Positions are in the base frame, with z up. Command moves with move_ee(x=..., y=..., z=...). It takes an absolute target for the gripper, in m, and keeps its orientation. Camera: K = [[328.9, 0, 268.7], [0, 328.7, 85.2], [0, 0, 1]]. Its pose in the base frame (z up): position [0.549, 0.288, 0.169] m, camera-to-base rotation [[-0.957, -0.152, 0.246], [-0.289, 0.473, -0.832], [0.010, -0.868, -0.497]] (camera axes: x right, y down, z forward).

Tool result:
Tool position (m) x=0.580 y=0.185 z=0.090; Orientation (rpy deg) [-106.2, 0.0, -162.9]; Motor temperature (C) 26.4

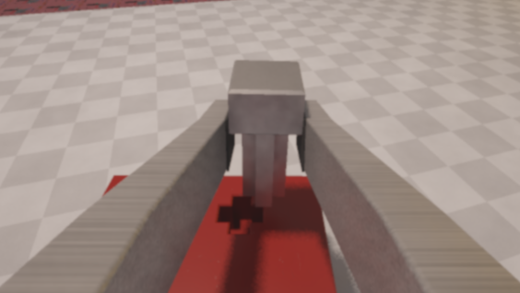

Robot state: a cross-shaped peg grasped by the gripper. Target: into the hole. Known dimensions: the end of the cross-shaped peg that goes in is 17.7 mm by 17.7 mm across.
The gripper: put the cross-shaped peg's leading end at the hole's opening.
move_ee(x=0.589, y=0.190, z=0.079)
